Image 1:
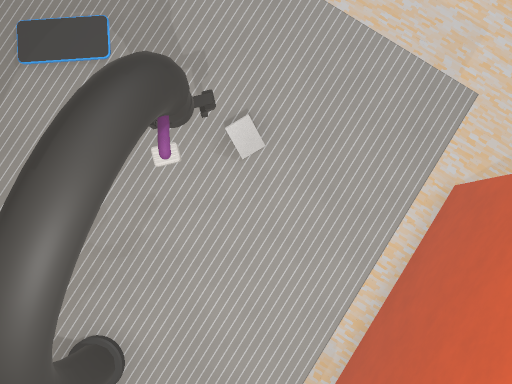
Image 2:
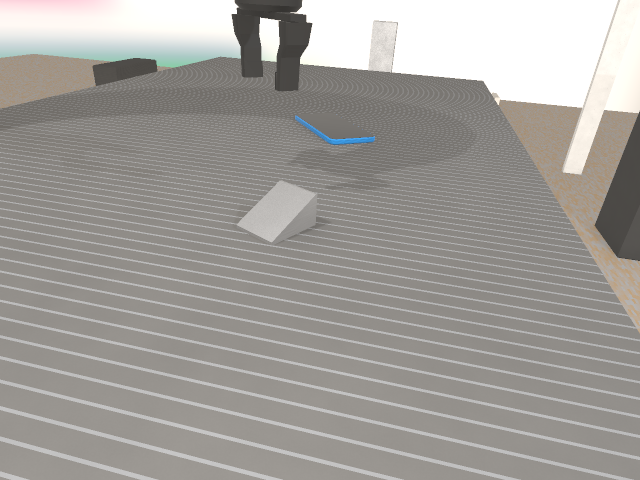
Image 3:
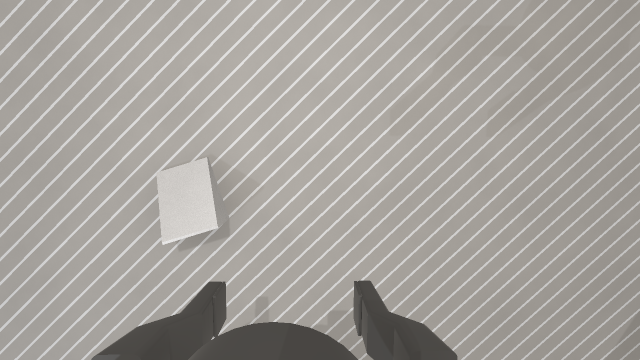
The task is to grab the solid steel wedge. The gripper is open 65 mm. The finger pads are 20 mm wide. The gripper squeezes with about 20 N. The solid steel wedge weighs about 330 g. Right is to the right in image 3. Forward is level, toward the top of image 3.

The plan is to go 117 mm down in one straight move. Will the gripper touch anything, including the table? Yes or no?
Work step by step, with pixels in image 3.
Path of the gripper's tip: (290, 299) to (299, 233)
Height above the table: 107 mm to -11 mm
After 107 mm, a finger hits the table at (336, 226).
Answer: Yes
